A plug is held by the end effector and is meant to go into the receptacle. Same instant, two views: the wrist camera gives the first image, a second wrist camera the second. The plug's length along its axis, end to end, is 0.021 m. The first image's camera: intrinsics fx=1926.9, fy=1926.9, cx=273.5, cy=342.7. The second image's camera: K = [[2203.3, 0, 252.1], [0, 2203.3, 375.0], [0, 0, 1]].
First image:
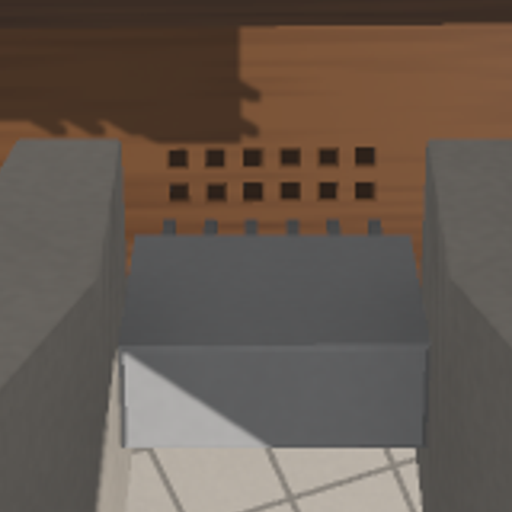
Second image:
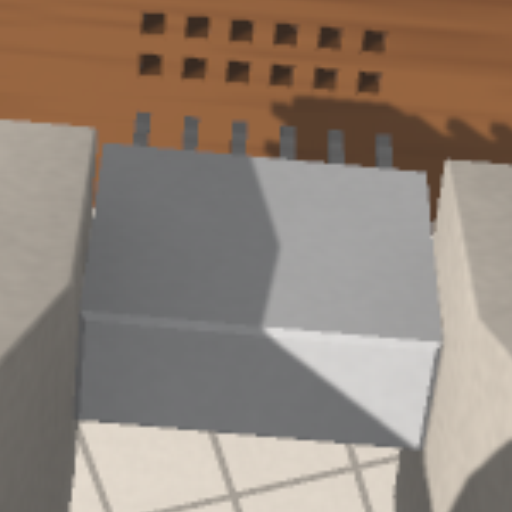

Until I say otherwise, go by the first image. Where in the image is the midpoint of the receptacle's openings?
(270, 175)
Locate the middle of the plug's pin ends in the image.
(272, 244)
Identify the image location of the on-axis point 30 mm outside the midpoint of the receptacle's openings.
(270, 411)
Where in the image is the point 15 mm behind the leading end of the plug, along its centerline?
(273, 346)
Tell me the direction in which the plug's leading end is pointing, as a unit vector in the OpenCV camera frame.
[-0.01, -0.43, 0.90]
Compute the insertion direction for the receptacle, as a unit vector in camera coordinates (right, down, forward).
[0.00, -0.50, 0.86]
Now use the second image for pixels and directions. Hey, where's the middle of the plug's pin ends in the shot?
(261, 150)
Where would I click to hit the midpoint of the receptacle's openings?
(263, 54)
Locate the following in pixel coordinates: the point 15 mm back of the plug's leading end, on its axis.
(256, 306)
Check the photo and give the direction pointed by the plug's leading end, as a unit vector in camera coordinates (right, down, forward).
[0.02, -0.58, 0.82]
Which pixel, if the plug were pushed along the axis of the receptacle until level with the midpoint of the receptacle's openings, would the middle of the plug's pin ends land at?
(260, 66)
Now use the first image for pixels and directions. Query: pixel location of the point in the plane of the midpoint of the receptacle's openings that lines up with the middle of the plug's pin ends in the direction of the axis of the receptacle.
(272, 165)
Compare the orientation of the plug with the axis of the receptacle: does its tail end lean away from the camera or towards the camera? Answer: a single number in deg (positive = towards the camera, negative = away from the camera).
5
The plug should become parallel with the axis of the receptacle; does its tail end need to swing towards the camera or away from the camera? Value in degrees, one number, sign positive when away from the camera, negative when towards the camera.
5
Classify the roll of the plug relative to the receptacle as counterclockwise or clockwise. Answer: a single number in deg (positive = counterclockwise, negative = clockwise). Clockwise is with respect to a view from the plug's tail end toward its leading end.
-1
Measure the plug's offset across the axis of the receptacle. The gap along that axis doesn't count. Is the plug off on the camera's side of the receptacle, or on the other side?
the camera's side
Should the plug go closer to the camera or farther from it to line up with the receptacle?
Farther
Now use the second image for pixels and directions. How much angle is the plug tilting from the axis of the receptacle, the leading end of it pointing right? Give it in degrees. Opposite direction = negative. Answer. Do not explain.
1
